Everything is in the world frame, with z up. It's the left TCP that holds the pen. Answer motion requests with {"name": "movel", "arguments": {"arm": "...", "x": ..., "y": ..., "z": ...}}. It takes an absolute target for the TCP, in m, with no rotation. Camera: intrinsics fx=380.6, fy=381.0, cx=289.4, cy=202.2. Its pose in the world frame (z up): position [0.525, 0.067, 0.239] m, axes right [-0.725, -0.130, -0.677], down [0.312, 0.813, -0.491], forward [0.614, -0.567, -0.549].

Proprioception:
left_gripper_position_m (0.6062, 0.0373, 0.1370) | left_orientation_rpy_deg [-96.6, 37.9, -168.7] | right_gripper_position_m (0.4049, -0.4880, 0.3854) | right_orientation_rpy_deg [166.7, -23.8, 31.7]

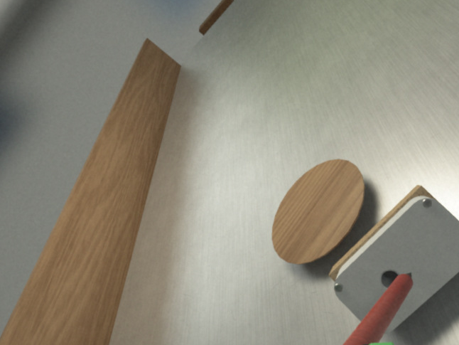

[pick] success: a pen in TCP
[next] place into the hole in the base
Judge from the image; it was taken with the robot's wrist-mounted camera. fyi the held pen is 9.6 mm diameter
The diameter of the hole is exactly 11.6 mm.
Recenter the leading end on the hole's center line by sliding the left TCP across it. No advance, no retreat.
{"name": "movel", "arguments": {"arm": "left", "x": 0.6182, "y": 0.0427, "z": 0.1395}}

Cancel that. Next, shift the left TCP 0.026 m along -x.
{"name": "movel", "arguments": {"arm": "left", "x": 0.5802, "y": 0.0373, "z": 0.1370}}
